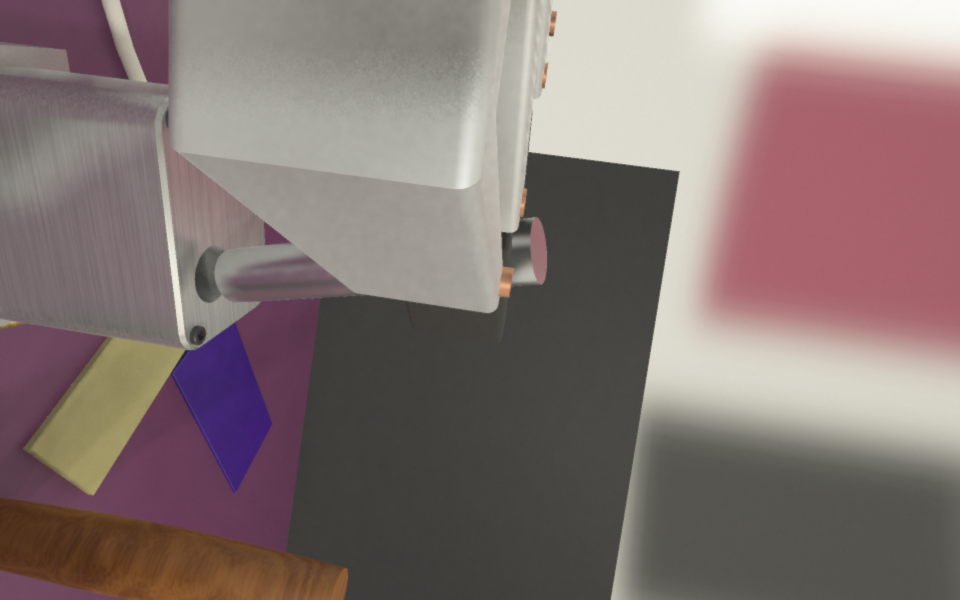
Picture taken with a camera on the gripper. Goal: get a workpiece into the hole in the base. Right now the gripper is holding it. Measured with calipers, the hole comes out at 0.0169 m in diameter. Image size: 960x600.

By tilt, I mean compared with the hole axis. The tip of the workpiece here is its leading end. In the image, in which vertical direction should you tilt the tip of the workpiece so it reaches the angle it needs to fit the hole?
Up
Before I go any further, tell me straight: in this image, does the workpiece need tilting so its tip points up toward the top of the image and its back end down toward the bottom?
Yes
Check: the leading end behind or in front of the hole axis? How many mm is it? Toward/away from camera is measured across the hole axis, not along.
1 mm in front
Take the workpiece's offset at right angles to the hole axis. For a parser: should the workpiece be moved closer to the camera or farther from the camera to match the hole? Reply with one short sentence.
It should be moved farther from the camera.
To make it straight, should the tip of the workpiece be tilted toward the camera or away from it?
The tip should be tilted 15.7° toward the camera.
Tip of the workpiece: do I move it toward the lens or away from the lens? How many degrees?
Toward the lens, 15.7°
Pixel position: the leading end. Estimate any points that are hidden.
(236, 275)
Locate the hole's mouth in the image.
(212, 274)
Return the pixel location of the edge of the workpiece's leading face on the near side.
(214, 273)
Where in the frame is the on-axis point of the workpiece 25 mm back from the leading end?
(308, 269)
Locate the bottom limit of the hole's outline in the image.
(208, 302)
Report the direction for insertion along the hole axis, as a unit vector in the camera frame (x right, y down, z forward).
[-0.99, -0.15, 0.08]
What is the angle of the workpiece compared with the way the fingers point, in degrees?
71.4
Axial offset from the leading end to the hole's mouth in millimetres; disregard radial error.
8 mm
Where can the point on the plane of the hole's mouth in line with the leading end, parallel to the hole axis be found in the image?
(210, 271)
